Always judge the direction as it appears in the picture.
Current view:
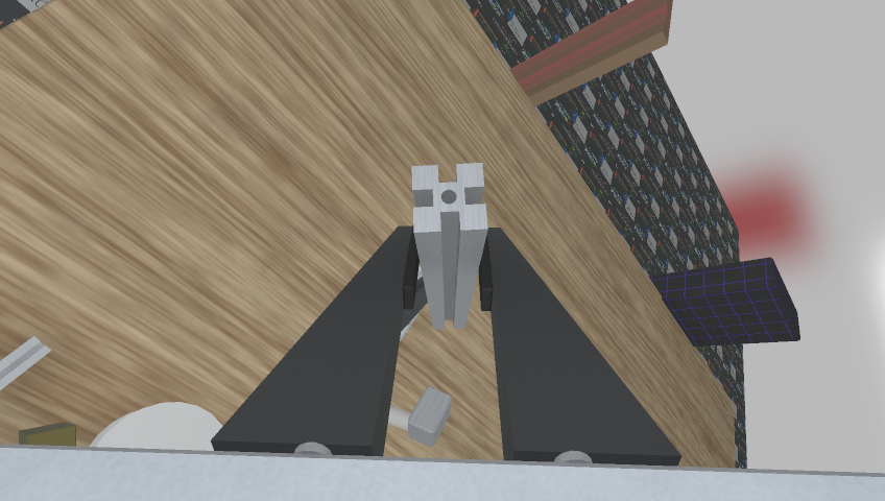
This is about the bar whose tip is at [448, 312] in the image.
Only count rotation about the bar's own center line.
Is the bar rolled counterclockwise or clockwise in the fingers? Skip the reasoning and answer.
Counterclockwise
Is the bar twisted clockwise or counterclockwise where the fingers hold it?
Counterclockwise
